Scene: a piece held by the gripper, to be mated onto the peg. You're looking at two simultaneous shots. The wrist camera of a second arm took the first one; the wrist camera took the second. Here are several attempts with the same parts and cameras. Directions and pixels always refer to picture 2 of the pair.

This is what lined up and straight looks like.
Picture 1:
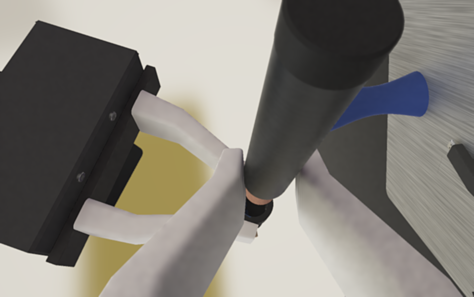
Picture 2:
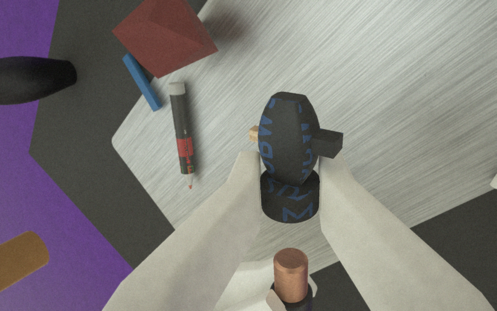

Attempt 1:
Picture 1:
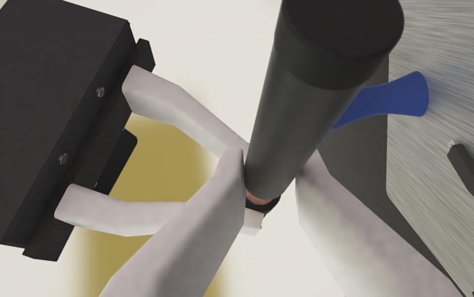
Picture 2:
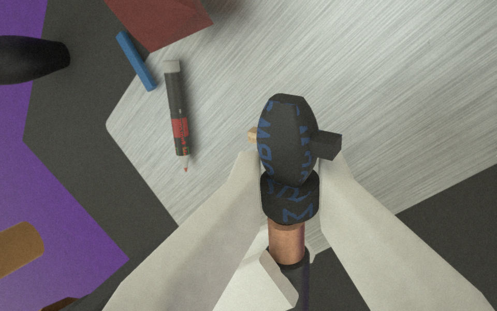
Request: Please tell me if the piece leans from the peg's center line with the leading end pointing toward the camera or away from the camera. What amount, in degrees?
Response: 2° away
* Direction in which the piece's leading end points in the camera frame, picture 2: [0.09, 0.85, 0.53]

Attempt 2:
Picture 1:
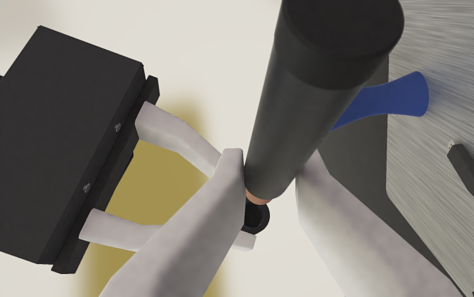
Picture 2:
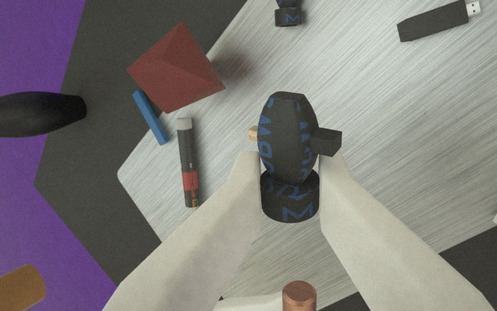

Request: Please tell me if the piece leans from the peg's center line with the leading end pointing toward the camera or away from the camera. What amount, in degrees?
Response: 5° away

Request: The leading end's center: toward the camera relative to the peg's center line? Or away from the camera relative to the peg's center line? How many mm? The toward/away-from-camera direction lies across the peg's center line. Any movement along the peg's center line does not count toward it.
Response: 1.2 mm away
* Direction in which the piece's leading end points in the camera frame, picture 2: [0.08, 0.87, 0.48]
